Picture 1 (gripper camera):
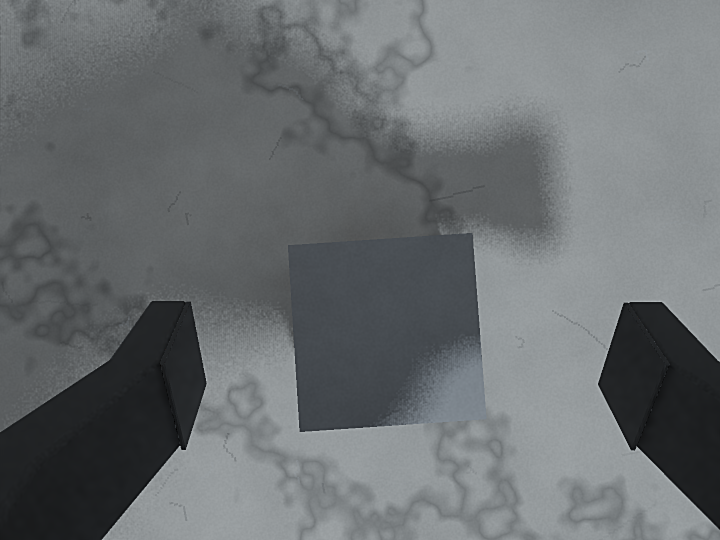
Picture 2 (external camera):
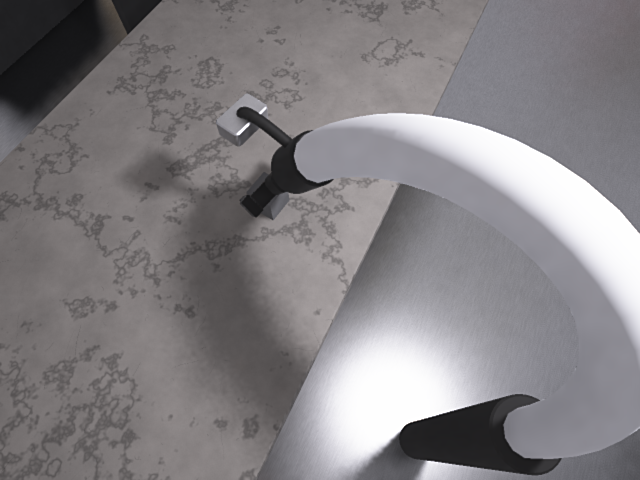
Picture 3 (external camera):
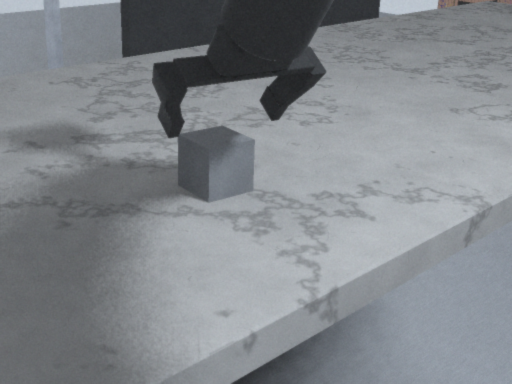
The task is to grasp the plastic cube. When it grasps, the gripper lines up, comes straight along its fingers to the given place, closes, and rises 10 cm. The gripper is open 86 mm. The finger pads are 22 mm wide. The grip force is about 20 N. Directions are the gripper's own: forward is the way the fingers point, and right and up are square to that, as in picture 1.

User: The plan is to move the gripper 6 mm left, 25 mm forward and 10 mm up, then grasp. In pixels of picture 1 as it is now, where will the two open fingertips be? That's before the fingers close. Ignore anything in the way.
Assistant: (194, 244) and (557, 245)

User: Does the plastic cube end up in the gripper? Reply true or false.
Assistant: true

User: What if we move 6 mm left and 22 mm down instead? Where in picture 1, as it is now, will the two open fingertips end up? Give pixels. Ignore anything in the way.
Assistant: (189, 417) and (561, 418)

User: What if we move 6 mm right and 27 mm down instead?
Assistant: (241, 433) and (606, 433)

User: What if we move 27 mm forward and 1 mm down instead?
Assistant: (225, 278) and (568, 279)
